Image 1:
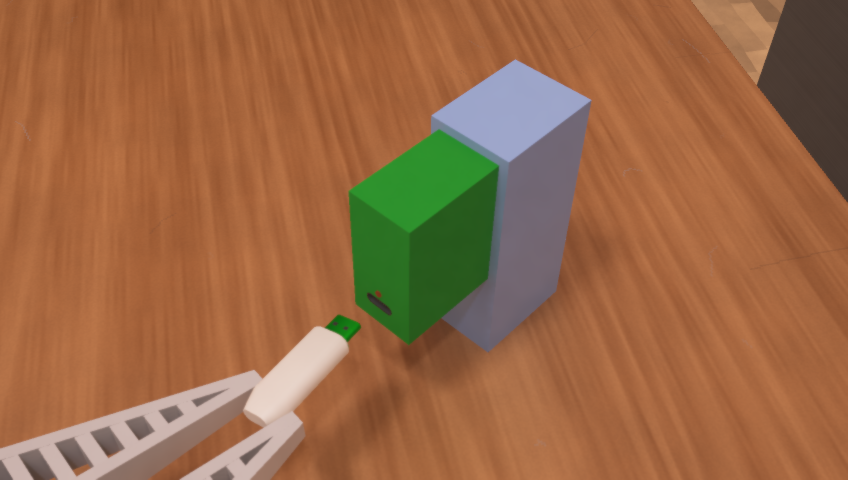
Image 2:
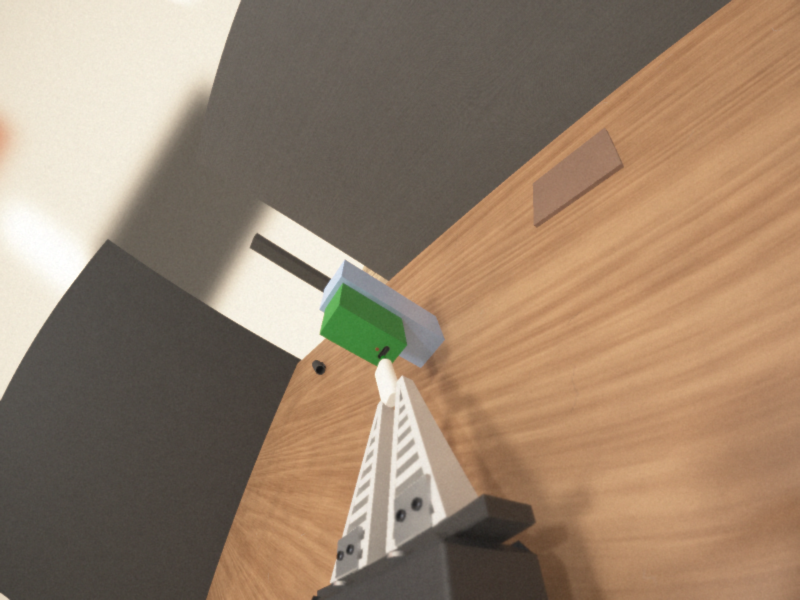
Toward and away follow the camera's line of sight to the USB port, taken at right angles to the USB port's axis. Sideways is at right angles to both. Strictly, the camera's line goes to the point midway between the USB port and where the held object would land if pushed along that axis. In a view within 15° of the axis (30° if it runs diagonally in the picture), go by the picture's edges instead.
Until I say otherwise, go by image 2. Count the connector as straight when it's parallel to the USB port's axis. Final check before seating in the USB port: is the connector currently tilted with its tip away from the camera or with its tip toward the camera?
It is tilted with its tip 5° away from the camera.

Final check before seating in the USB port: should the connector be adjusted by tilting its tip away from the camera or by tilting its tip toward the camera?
It should be adjusted by tilting its tip 5° toward the camera.

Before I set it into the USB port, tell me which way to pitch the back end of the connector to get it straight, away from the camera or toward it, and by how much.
Away from the camera by 5°

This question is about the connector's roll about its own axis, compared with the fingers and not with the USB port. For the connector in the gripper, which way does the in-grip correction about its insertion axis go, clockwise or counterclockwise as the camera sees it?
clockwise

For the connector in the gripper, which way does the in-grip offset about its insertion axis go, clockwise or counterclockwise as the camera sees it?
counterclockwise

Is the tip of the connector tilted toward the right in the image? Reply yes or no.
no

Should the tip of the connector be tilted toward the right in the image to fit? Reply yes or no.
yes

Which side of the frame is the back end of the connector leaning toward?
Right

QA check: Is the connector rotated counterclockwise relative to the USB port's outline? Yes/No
Yes

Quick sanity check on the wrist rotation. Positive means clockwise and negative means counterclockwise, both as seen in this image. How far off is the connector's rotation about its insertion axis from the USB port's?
-13°

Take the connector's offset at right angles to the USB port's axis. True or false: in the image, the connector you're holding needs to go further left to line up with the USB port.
False

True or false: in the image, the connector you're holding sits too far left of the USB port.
True

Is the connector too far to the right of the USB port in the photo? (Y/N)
N
